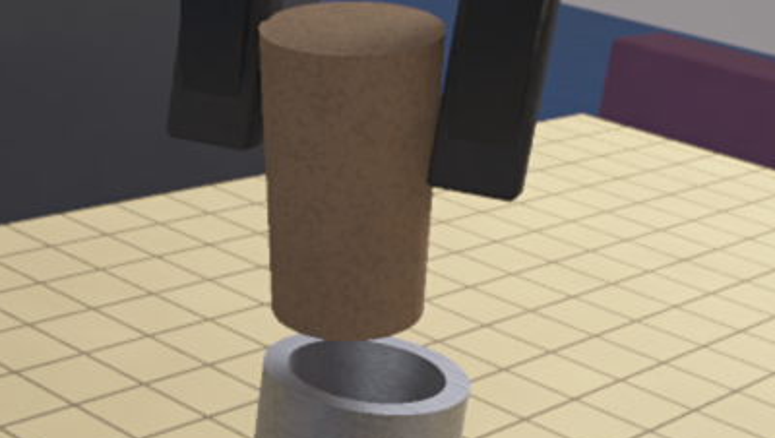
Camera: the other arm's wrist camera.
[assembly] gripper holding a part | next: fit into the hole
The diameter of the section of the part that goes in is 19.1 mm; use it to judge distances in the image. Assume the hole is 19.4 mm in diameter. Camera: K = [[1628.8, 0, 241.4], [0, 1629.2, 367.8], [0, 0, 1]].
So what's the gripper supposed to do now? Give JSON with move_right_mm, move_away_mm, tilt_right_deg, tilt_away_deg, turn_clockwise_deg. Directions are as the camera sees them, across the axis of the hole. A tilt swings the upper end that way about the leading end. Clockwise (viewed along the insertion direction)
{"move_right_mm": 3.4, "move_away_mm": 1.7, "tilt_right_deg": 6, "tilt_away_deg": 6, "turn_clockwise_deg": 0}

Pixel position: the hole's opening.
(366, 370)

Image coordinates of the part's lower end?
(347, 306)

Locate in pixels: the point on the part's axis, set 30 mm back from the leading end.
(351, 60)

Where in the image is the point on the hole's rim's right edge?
(446, 381)

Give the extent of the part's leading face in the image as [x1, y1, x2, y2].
[271, 274, 423, 341]

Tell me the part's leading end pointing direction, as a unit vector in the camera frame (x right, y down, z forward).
[0.02, 0.88, 0.47]

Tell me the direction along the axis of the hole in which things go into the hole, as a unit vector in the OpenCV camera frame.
[-0.11, 0.91, 0.39]

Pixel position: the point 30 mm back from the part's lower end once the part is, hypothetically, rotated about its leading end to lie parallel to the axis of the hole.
(383, 55)

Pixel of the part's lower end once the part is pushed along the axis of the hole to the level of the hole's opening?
(338, 371)

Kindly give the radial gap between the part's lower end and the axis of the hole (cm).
0.38 cm
